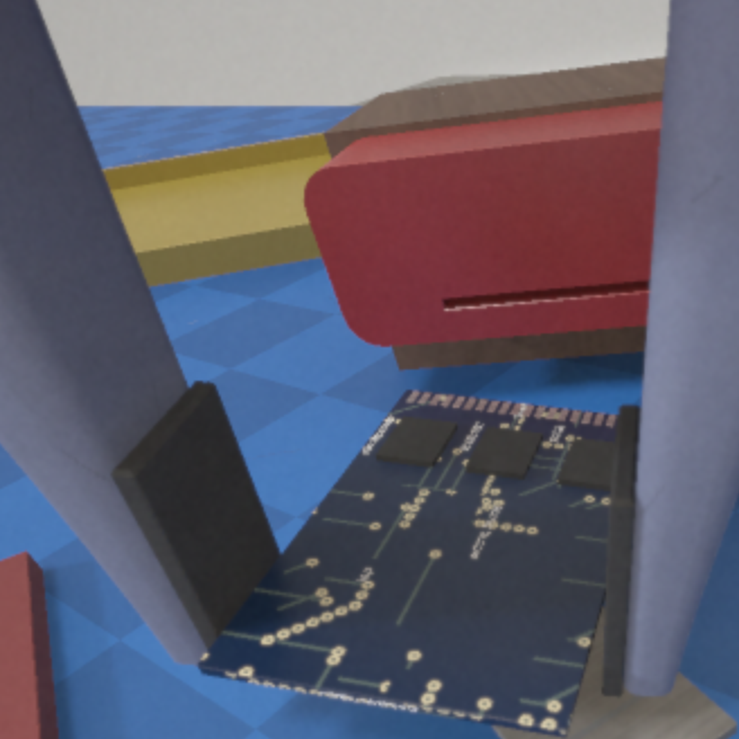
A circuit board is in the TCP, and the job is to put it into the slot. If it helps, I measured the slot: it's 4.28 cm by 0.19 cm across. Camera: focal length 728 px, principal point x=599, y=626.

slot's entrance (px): x=548, y=295
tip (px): x=527, y=407
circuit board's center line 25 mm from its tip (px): x=483, y=494
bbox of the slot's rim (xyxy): [442, 280, 657, 309]
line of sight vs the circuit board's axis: 34 degrees
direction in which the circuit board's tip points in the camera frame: [0.19, -0.71, 0.68]
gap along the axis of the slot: 34.8 mm
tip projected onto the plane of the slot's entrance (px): x=551, y=322
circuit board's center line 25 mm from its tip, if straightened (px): x=503, y=493
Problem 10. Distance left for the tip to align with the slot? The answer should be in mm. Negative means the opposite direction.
2.1
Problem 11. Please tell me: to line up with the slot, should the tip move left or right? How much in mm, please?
2.1 mm left
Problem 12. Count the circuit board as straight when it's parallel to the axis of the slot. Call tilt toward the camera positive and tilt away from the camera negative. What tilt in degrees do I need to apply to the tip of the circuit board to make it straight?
-3°
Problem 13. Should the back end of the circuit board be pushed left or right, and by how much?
Right, 6°
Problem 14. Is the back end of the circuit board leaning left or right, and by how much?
Left, 6°
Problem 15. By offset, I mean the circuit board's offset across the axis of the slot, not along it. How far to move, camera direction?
4.9 mm toward the camera.
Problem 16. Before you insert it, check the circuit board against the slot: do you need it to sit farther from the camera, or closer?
Closer
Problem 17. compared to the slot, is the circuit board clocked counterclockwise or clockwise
clockwise
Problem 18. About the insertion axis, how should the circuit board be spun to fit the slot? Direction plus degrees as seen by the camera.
CCW 8°
